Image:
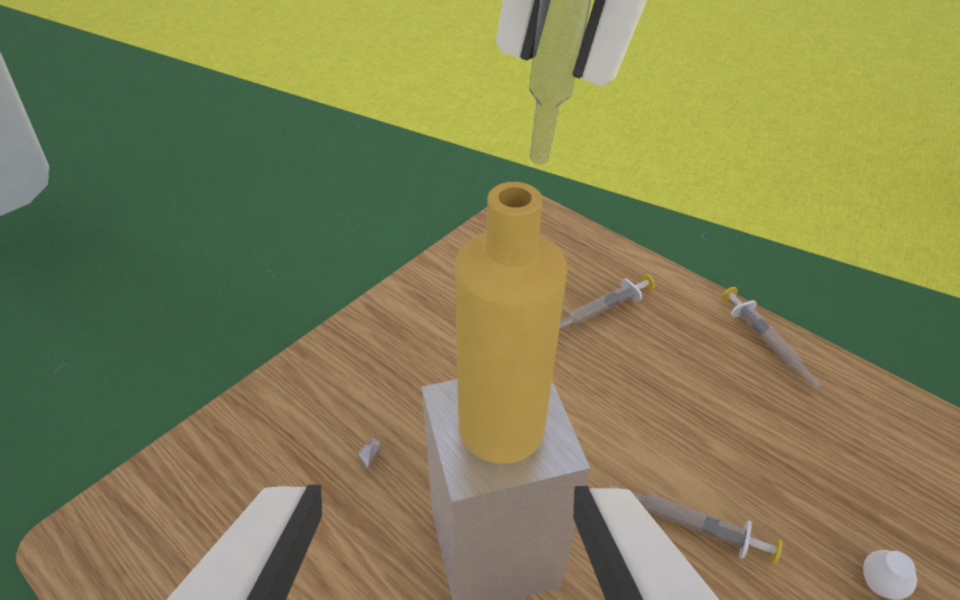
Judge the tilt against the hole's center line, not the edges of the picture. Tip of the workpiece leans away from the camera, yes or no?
Yes
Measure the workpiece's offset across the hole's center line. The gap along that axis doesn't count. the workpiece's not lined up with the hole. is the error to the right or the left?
to the right
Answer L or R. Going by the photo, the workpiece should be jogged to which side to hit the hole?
L
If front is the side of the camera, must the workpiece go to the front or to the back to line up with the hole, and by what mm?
To the back, 7 mm.
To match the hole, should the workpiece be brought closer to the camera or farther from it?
Farther
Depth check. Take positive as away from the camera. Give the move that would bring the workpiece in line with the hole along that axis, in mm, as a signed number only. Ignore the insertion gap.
+7
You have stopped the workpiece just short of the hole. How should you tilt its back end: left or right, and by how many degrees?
Left, 3°
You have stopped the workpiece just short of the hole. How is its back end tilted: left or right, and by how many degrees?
Right, 3°
